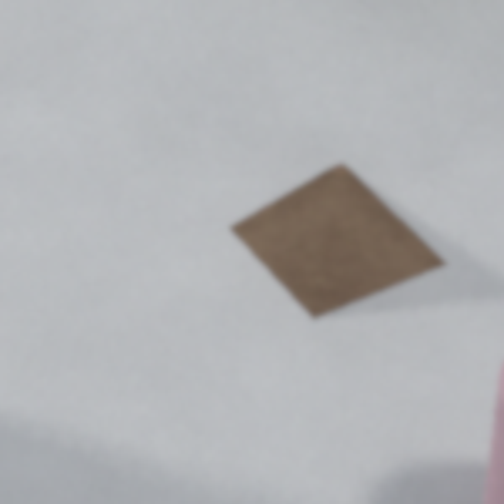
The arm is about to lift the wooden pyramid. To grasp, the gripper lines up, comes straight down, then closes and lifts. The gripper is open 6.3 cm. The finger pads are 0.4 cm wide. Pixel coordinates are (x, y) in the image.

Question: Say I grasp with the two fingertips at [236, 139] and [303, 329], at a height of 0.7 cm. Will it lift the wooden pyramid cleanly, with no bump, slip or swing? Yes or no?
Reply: No
